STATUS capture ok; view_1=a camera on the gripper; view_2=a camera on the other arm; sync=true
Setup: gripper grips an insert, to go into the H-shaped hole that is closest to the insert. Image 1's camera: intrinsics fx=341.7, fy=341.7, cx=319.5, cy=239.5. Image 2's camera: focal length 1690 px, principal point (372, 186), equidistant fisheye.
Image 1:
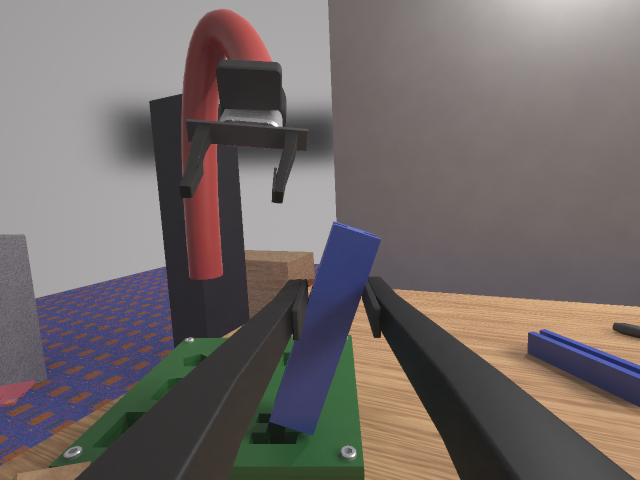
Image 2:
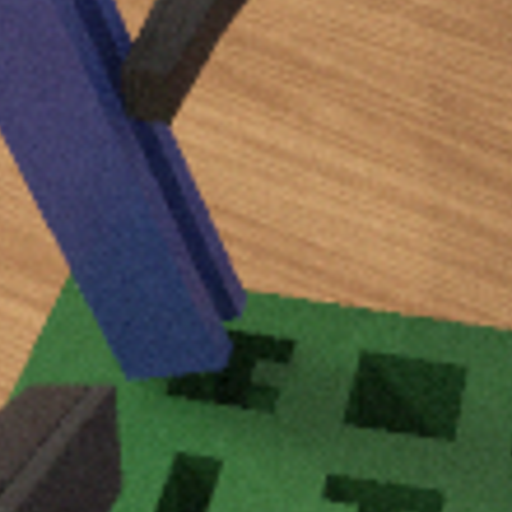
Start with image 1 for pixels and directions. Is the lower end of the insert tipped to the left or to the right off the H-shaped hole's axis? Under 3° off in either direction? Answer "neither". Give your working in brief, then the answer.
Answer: Lower end at (293, 414)
50 mm back along its center line: (329, 306)
If it were straight, that would be at (286, 300)
The difference has a component of 42.1 px to the right
At about 2.44 px/mm, that's 42.1 / 2.44 = 17.3 mm
Its back end leans asin(17.3 / 50) = 20° that way, so its lower end points to the left
Final answer: Left

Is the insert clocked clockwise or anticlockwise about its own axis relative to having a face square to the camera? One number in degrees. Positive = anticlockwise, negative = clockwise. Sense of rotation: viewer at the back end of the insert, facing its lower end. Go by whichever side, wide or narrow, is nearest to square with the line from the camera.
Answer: 6
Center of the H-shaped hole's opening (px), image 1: (276, 427)
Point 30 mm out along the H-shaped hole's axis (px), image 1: (272, 361)
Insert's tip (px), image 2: (188, 338)
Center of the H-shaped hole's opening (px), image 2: (231, 367)
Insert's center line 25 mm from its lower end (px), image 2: (134, 227)
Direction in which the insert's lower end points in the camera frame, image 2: [0.30, 0.79, 0.54]
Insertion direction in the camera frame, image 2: [-0.05, 0.80, 0.60]
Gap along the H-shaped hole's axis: 5.6 mm
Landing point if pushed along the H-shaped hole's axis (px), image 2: (188, 362)
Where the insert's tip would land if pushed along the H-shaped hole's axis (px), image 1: (294, 426)

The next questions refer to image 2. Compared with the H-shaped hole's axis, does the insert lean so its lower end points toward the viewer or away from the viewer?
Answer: Toward
